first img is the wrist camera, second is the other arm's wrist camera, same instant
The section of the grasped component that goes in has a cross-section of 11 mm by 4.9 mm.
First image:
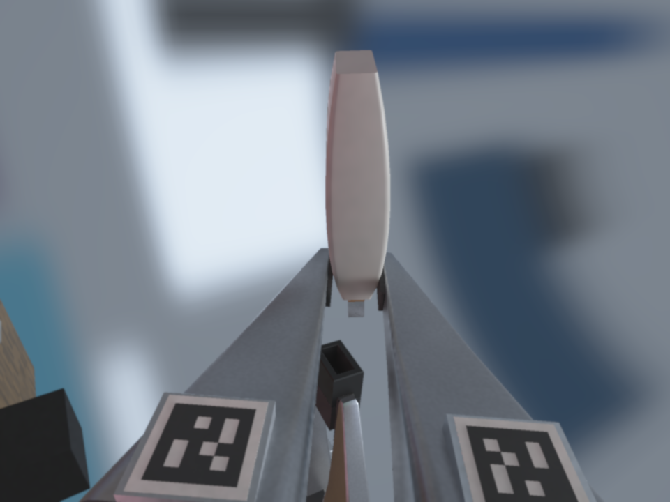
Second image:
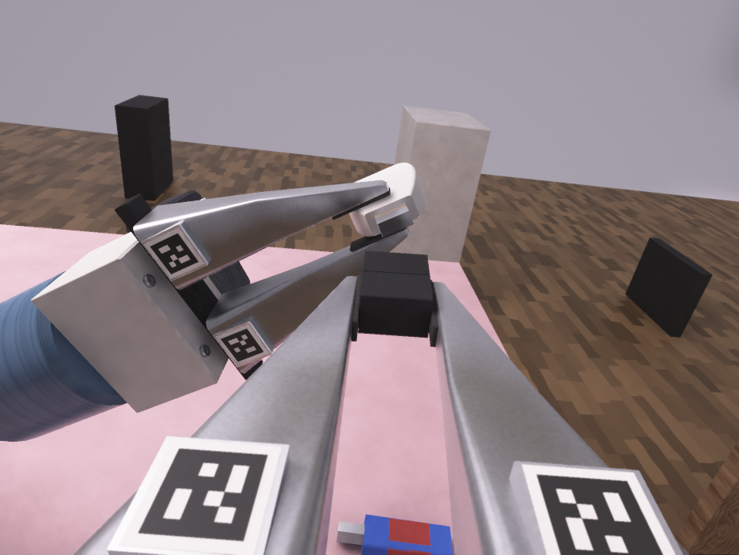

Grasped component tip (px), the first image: (355, 305)
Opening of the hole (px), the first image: (337, 358)
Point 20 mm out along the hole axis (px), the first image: (341, 311)
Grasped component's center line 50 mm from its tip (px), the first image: (355, 162)
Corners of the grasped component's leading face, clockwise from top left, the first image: (347, 293), (361, 293), (363, 317), (348, 317)
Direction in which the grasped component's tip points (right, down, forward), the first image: [0.03, 0.78, 0.62]
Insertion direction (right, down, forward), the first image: [-0.06, 0.87, 0.50]
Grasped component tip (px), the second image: (395, 224)
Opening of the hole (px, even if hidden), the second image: (394, 269)
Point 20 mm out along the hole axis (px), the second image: (394, 239)
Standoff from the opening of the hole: 21.3 mm
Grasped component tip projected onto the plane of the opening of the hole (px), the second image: (395, 254)
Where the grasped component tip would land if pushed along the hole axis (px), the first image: (350, 354)
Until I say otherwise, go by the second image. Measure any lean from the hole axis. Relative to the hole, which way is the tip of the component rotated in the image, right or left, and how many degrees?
Right, 6.3 degrees
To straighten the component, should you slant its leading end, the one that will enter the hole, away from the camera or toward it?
away
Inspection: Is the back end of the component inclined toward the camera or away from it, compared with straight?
The back end is inclined 8.1° away from the camera.
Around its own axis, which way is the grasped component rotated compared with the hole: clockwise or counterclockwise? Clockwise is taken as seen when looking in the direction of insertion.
Clockwise
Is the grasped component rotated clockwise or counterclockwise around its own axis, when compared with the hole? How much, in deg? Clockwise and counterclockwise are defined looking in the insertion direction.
Clockwise, 25.7°
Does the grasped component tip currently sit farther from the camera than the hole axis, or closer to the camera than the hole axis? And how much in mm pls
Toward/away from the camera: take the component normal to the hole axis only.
Closer, 4.9 mm
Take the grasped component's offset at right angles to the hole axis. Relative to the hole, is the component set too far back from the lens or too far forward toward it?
Too far forward toward the lens, 4.9 mm.
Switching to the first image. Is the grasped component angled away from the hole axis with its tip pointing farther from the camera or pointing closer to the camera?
Farther
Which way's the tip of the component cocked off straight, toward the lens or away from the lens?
Away
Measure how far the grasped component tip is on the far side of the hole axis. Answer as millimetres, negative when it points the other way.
+2.5
